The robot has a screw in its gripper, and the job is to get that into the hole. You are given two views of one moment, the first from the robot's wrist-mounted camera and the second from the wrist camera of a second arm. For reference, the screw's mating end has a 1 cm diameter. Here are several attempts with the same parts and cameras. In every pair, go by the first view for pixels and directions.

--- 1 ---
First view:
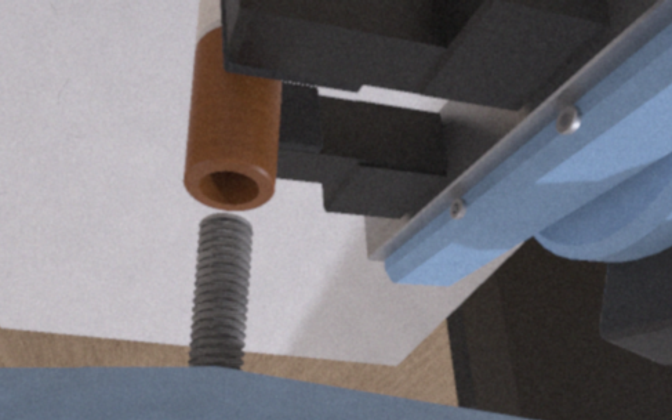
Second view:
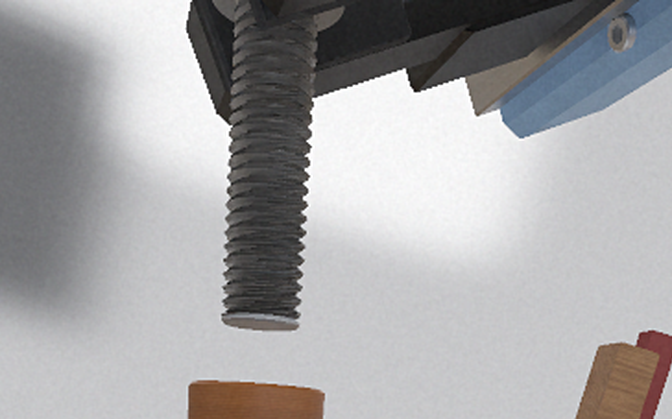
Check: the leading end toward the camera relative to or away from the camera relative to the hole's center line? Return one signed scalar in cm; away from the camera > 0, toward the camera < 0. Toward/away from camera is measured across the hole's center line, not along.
0.00
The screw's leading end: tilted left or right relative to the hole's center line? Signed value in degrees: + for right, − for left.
0
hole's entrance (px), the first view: [229, 188]

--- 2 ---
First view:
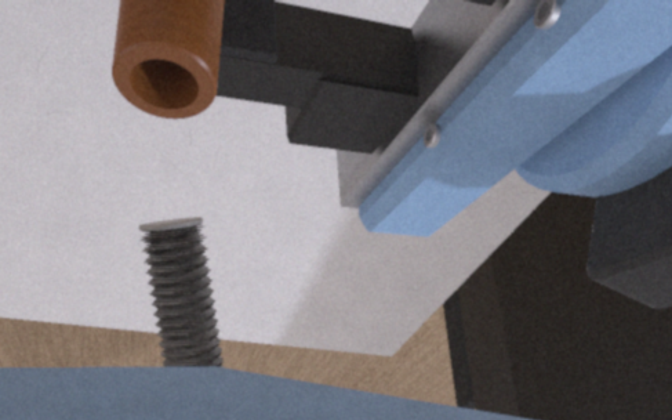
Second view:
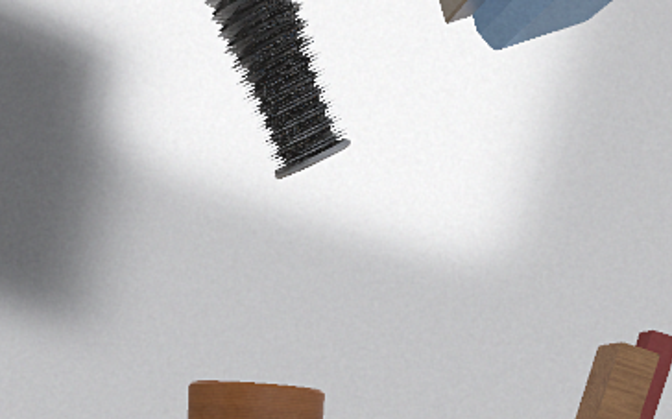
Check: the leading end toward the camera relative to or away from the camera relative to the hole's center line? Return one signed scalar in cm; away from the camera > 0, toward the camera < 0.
-0.49
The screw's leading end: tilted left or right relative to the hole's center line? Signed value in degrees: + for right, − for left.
-16
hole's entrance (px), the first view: [164, 85]

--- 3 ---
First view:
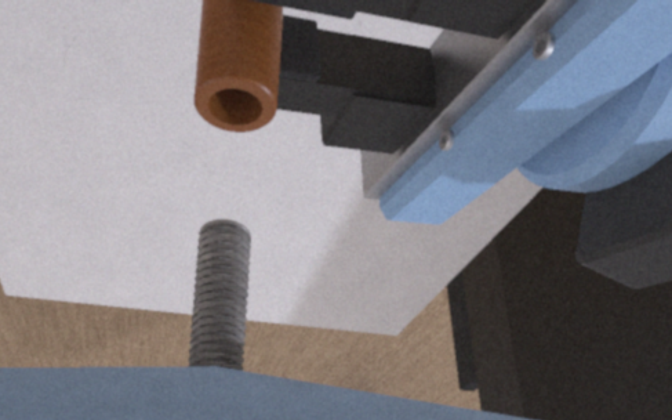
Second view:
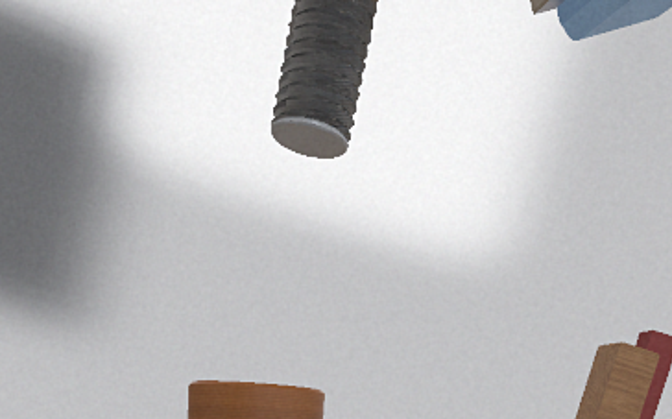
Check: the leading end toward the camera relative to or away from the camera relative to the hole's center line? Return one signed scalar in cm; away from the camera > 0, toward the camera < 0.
-0.47
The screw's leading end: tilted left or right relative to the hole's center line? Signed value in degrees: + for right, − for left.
0
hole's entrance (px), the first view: [235, 107]

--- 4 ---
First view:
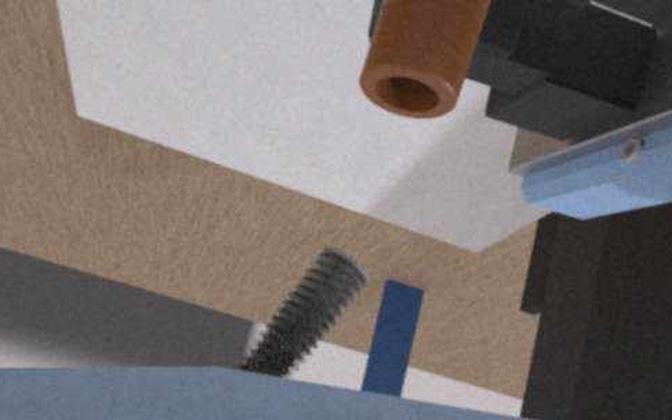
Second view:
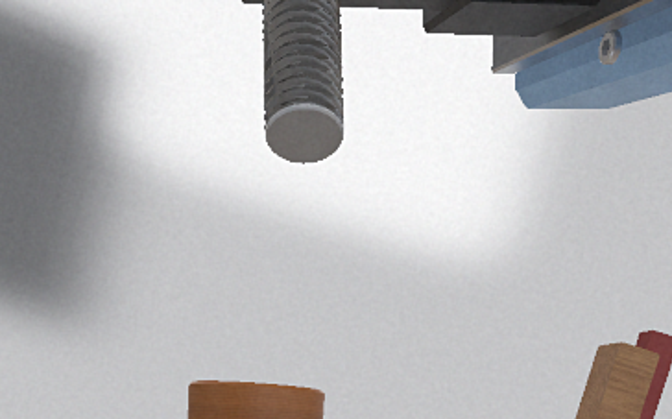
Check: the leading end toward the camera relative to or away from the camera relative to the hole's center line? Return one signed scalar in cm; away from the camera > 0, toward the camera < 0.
-0.47
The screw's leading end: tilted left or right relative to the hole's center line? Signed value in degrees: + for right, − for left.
+21
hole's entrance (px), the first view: [406, 95]

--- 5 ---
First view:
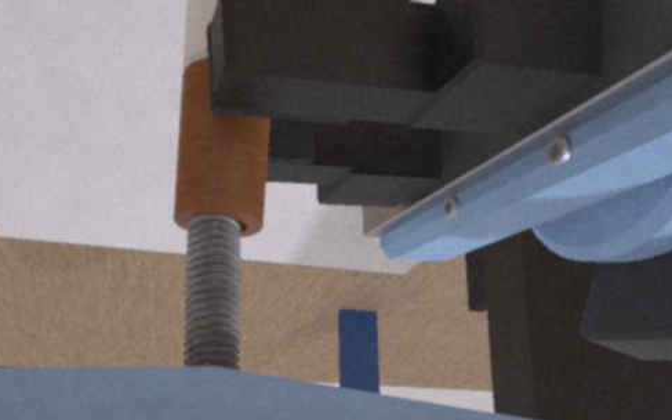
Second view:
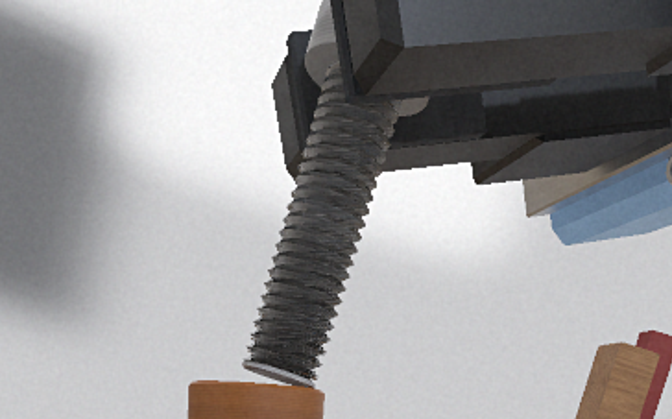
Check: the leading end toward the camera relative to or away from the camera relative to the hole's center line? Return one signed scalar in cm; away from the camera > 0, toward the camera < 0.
-0.27
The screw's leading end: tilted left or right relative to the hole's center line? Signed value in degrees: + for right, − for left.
-2
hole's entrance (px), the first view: [218, 225]
